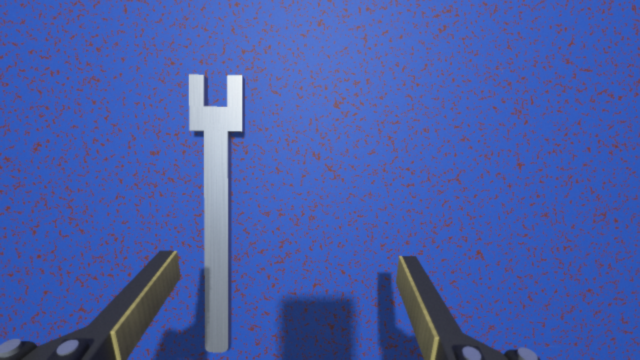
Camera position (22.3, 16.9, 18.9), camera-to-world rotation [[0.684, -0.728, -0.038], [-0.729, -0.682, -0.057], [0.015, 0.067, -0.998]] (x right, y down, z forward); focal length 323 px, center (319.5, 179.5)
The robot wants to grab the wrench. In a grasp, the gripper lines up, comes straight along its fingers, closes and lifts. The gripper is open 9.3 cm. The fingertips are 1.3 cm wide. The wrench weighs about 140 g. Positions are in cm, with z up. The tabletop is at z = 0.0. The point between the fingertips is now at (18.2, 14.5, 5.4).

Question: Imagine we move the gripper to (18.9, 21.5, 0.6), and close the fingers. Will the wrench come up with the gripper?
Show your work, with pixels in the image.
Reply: Open fingertips: (130, 144) and (296, 148)
Their height above the table: 0.6 cm
Way in: clear.
The fingers overlap it by 0.4 cm from their tips.
Width at the pads: 1.3 cm
Once gripped, the pads press on it head-on.
Weight: about 140 g
Center of mass: (218, 203)
The pads can hold that.
Answer: Yes.
